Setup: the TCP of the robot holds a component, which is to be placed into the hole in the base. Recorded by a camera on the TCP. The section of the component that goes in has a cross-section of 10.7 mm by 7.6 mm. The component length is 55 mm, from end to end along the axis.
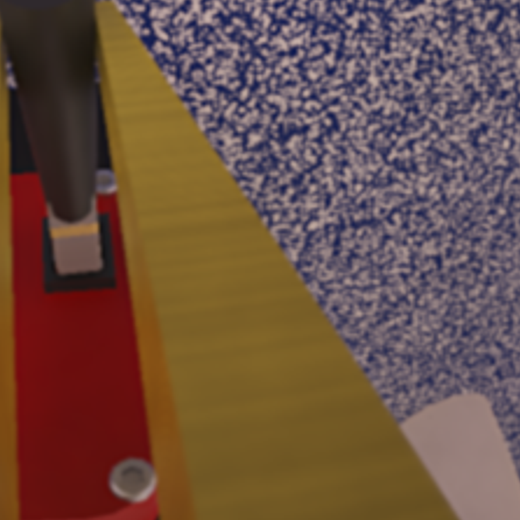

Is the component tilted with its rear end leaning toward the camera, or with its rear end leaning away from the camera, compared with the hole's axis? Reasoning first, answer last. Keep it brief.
If it were straight, the component would be seen about 42° from end-on
It's seen about 44° from end-on
Its rear end leans 44 - 42 = 2° away from the camera, so its leading end points toward the camera
So: Away
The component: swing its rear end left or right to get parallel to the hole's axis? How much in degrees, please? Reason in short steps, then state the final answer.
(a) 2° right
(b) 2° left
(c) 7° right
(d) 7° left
Leading end at [77, 250]
30 mm back along its center line: [60, 114]
If it were straight, that would be at [67, 118]
The difference has a component of 7.2 px left
At about 6.62 px/mm, that's 7.2 / 6.62 = 1.1 mm
Its rear end leans asin(1.1 / 30) = 2° that way, so its leading end points right
So: a
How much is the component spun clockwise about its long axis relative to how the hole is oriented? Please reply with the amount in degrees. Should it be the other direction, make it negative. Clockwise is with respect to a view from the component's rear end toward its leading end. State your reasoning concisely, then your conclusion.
Across its leading end, its midline runs from [57, 253] to [98, 248]
Matched to the hole, that would run from [57, 252] to [98, 248]
So it's rolled about 1° counterclockwise
So: -1
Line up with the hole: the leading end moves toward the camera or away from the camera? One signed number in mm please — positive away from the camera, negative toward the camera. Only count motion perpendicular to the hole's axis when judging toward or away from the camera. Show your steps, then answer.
Leading end at [77, 250], hole at [77, 246]
Gap along the axis ≈ 0.8 mm
Pushed straight in, it lands at [77, 253]
Its miss has a component of 7.6 px toward the camera
Scale that way ≈ 4.19 px/mm
Offset = 7.6 / 4.19 = 1.8 mm
So: 1.8
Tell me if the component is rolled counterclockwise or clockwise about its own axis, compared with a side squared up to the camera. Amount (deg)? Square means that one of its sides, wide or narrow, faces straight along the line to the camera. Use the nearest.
Clockwise, 1°
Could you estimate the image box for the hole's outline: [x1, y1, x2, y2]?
[50, 219, 105, 274]
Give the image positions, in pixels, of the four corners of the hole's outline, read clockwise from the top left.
[50, 223], [100, 219], [105, 270], [52, 274]
